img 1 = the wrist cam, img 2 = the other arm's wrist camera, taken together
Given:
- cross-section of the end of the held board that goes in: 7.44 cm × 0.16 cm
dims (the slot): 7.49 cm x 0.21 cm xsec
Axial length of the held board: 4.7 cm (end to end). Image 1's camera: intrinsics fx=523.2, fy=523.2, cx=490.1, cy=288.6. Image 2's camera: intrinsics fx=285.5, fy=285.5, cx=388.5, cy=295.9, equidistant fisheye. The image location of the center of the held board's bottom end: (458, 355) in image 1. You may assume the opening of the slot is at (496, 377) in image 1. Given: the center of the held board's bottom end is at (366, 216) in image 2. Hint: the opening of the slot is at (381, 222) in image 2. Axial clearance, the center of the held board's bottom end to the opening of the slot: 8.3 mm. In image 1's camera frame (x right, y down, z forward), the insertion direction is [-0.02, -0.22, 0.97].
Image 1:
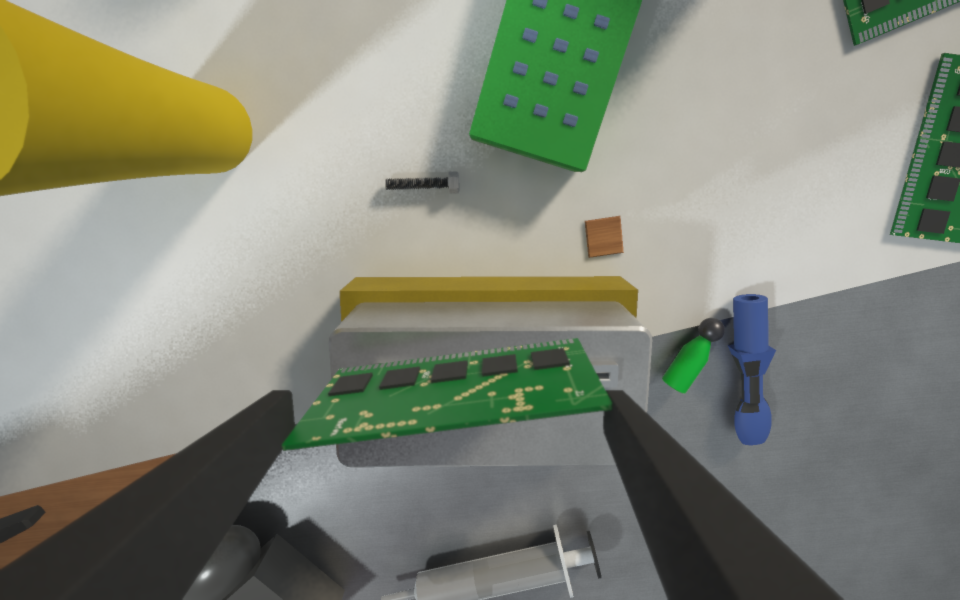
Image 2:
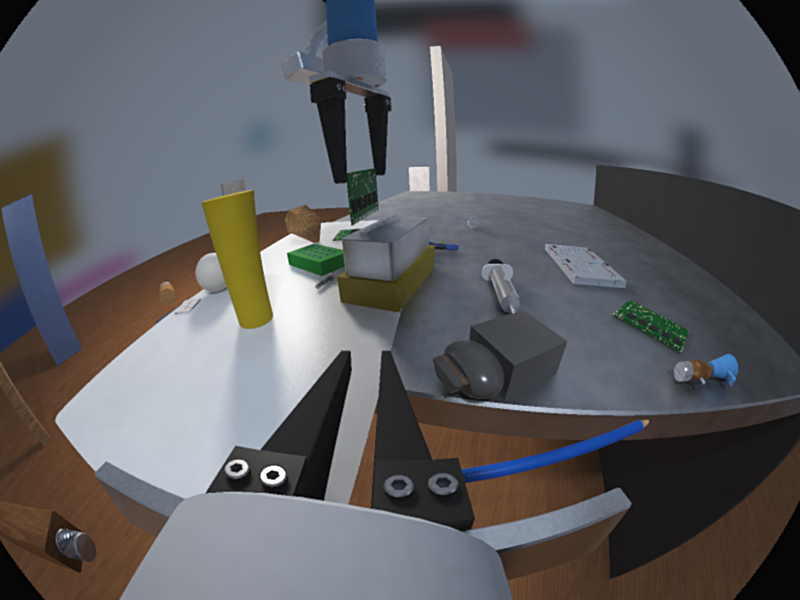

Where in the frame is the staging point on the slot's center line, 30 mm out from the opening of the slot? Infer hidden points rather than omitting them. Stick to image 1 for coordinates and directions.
(499, 419)
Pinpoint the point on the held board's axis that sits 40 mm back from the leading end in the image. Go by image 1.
(448, 414)
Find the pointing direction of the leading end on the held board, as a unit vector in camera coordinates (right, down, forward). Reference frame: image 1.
[0.00, -0.22, 0.98]
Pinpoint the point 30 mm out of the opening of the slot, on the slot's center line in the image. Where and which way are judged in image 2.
(380, 193)
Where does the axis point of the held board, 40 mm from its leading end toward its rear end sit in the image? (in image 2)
(363, 176)
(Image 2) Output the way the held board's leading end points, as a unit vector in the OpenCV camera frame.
[0.06, 0.88, 0.46]
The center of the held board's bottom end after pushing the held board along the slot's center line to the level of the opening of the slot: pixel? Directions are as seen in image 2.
(367, 224)
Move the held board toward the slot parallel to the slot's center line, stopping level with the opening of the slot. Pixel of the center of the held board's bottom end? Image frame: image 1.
(459, 346)
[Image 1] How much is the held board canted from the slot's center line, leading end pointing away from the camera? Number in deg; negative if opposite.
0.1
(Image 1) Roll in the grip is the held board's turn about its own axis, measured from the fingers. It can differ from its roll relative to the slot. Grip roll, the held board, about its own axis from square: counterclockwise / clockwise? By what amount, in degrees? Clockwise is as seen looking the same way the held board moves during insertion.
Counterclockwise, 7.8°
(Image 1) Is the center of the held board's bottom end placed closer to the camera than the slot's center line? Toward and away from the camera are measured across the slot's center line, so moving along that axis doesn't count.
Yes
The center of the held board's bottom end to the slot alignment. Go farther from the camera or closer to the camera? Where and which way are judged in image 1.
Farther
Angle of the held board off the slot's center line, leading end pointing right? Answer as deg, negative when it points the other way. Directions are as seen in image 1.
1.1
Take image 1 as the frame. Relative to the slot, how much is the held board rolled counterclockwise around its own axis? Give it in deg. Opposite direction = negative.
7.8
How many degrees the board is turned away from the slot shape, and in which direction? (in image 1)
7.8° counterclockwise
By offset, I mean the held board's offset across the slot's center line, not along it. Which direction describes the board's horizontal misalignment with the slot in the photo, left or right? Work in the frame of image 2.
Left
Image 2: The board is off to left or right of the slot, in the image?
Left
